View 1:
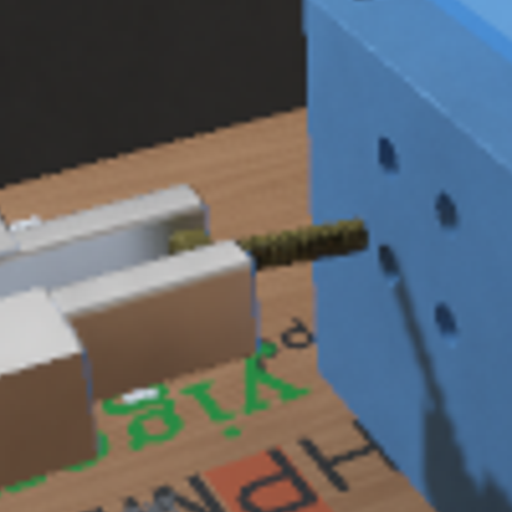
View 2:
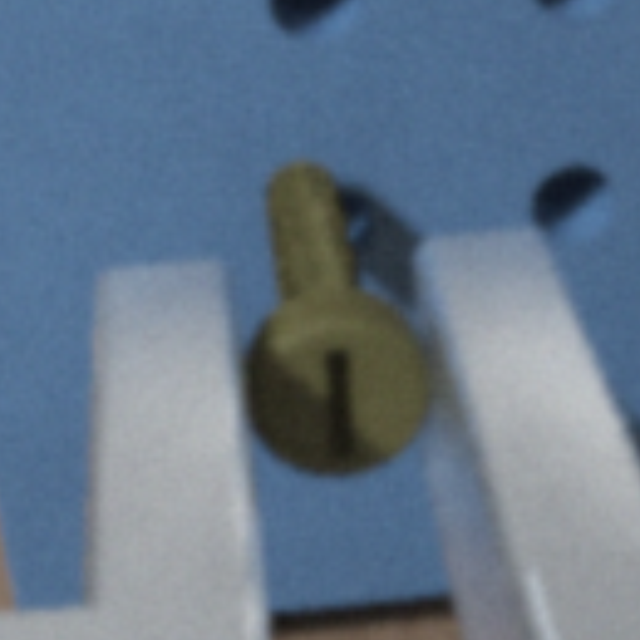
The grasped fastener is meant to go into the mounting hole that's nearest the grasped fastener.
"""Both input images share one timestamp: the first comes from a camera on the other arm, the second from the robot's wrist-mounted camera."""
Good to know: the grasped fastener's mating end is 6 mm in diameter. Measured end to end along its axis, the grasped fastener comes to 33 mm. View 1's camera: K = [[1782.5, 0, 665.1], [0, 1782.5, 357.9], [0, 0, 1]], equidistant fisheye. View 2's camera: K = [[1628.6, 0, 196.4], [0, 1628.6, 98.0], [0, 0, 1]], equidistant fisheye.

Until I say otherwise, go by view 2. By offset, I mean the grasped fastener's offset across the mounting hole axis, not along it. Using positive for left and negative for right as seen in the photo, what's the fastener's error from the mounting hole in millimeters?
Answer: +1.8 mm
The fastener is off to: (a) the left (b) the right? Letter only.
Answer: a
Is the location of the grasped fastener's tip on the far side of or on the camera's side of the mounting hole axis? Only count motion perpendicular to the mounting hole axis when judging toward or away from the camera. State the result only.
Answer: Camera's side
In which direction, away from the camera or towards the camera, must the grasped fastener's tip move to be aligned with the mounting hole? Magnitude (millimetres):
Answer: Away, 6.0 mm
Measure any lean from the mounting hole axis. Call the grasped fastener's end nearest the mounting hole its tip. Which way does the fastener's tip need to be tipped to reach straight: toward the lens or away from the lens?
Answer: Toward the lens, by 5.6°.
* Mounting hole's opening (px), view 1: [388, 264]
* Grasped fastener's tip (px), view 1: [361, 234]
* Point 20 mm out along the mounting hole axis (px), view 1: [281, 295]
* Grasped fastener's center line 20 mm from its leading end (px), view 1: [252, 254]
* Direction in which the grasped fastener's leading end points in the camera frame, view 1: [0.81, -0.19, 0.55]
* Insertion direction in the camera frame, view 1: [0.82, -0.28, 0.50]
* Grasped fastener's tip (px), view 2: [301, 193]
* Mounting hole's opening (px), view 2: [331, 229]
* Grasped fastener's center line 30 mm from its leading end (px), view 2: [336, 381]
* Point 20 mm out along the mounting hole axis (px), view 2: [358, 366]
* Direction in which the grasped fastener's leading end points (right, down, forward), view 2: [-0.01, -0.34, 0.94]
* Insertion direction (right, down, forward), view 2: [-0.03, -0.43, 0.90]
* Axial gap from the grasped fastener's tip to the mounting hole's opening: 3.9 mm
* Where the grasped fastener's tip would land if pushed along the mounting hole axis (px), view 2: [297, 170]
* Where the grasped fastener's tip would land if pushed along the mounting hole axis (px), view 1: [381, 229]
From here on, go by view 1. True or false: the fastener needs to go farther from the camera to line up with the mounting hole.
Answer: True
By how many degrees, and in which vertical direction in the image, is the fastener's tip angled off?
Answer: 4.8° down
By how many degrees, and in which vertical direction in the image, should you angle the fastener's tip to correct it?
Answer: 4.8° up
